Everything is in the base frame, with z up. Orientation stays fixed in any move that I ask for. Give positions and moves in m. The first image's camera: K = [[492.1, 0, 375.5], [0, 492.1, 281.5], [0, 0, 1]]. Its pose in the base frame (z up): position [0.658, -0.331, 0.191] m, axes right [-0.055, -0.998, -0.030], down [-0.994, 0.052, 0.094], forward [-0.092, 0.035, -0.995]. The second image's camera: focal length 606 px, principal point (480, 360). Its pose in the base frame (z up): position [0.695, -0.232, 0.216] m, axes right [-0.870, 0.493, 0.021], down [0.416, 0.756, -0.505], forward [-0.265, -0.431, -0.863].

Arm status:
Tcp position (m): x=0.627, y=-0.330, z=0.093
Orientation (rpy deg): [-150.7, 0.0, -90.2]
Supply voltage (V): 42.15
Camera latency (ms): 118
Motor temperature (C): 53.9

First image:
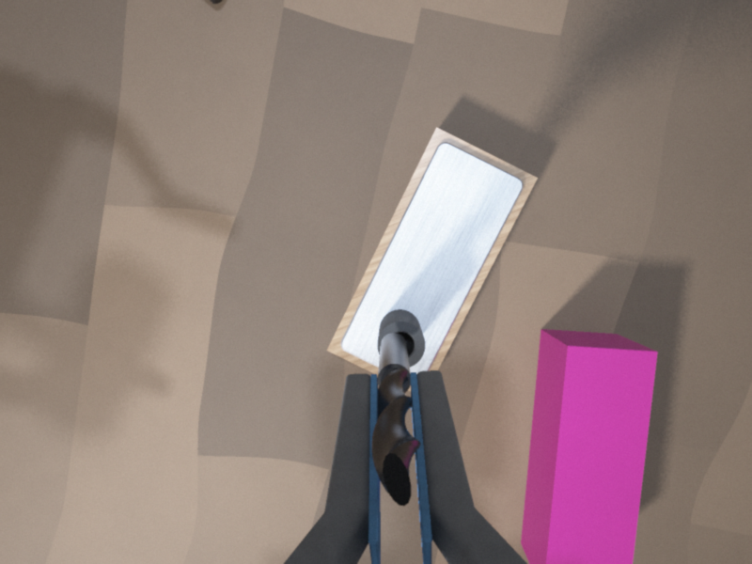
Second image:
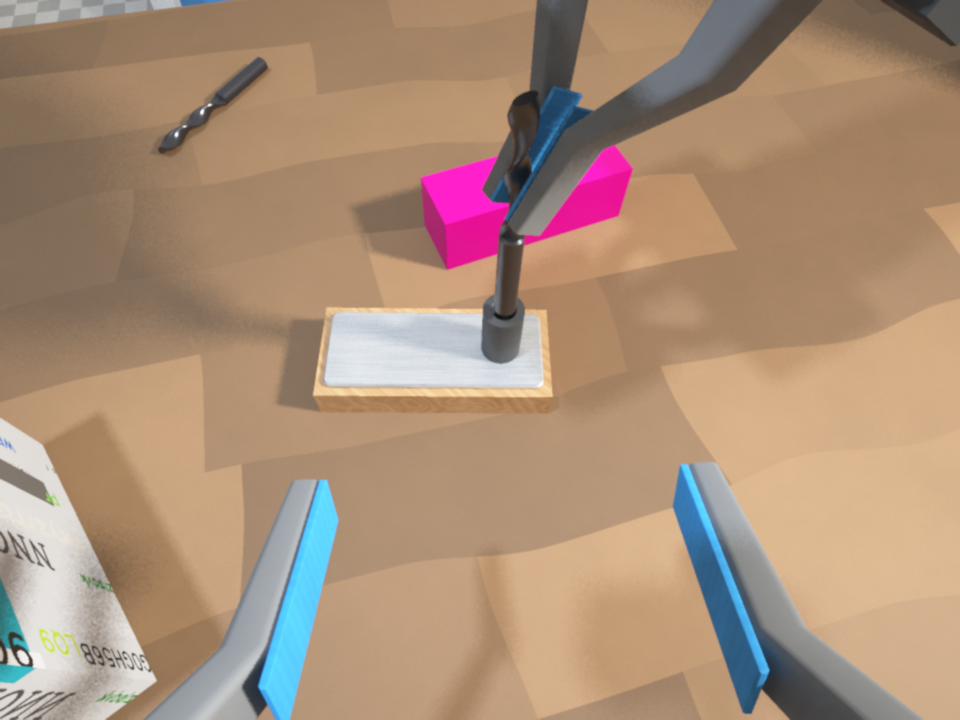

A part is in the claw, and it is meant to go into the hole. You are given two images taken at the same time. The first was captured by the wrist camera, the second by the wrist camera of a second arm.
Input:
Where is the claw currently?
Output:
x=0.627, y=-0.330, z=0.093

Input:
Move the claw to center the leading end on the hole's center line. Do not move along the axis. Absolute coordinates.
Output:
x=0.626, y=-0.332, z=0.093
